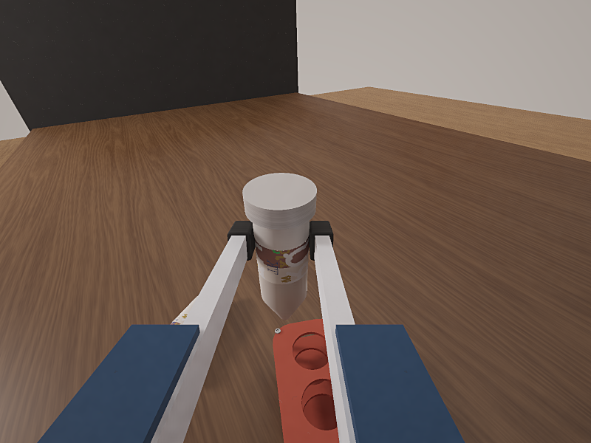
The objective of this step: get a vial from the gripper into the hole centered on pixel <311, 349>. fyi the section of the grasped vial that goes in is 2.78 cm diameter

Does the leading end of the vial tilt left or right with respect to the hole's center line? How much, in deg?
2° left
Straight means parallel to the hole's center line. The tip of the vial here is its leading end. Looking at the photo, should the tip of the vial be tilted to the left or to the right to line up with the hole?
To the right.
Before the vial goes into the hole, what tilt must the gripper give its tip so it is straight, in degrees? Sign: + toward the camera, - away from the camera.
+2°
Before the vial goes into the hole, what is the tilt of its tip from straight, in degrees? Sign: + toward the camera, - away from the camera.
-2°
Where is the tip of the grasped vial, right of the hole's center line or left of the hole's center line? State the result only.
Left
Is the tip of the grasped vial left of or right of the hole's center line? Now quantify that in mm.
18.0 mm left
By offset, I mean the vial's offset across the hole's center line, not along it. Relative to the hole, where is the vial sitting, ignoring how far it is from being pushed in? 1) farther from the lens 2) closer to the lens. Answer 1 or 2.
2
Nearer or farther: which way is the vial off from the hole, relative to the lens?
Nearer
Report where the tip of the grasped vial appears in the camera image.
[285, 315]
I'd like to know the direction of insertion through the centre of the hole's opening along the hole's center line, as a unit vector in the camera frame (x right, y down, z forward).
[0.03, 0.83, 0.56]
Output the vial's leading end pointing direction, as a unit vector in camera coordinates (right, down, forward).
[0.00, 0.80, 0.59]
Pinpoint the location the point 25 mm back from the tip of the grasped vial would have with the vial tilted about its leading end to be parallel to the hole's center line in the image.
[282, 289]
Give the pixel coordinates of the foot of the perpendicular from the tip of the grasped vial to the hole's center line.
[311, 307]
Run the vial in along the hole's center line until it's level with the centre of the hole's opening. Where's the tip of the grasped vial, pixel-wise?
[288, 357]
